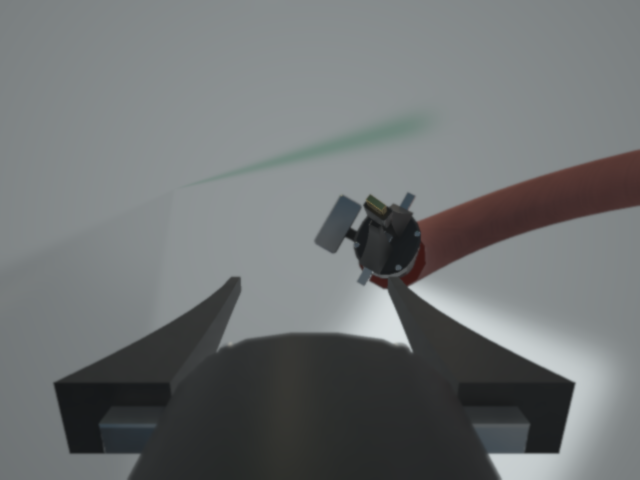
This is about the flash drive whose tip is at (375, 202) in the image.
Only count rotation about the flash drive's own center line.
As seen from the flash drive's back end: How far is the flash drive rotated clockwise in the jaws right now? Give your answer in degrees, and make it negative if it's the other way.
-9.4
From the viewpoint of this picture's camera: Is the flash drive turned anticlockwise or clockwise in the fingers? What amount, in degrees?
clockwise, 9.4°
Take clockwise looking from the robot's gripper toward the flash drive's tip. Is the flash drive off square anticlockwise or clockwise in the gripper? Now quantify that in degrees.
anticlockwise, 9.4°
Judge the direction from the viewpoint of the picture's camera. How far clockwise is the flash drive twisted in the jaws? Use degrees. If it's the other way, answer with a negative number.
+9.4
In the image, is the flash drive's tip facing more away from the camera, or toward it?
toward
